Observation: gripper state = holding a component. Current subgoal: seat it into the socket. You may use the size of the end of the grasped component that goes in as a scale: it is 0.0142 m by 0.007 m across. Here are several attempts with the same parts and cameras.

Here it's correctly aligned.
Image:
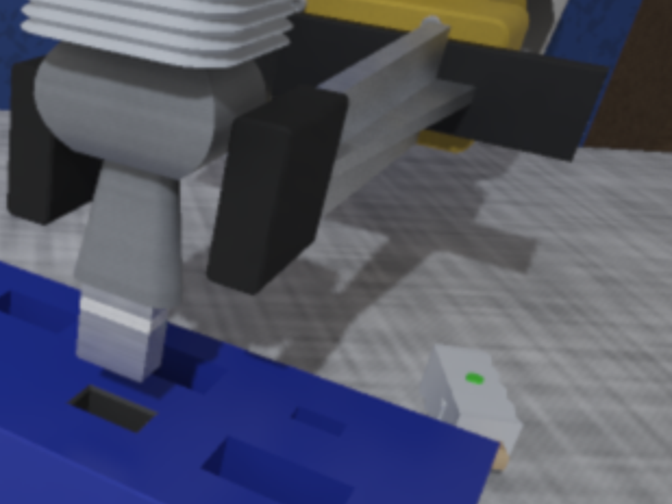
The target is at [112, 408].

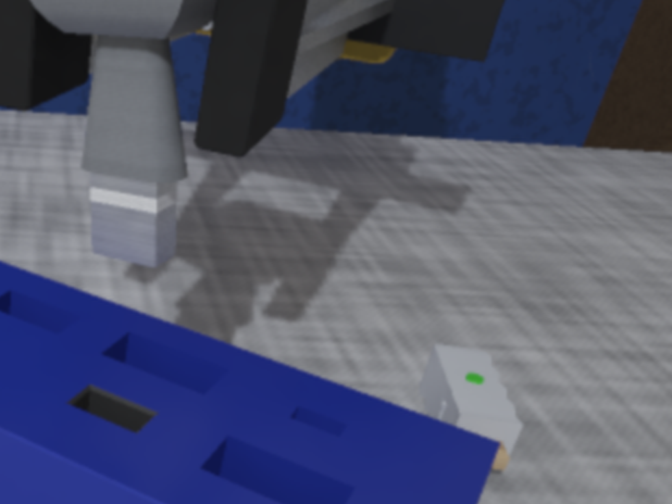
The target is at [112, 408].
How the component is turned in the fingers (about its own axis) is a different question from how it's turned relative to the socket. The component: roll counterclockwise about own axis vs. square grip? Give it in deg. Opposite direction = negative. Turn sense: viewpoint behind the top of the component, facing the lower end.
-12
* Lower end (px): [133, 255]
